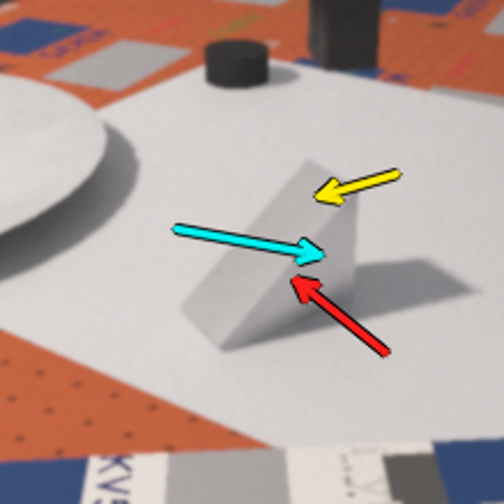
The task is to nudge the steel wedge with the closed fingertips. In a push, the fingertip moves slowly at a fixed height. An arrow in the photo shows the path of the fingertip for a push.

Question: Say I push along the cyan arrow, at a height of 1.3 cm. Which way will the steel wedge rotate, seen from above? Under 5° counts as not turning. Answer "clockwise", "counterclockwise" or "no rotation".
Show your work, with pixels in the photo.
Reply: The push goes from [176, 229] to [319, 254].
In the photo, it goes mostly right.
The center of mass is at [286, 262]. Projected to the push's height, it's at [286, 270].
The push's line passes above the center of mass.
Pushing right, above the center of mass, turns it clockwise.
Answer: clockwise
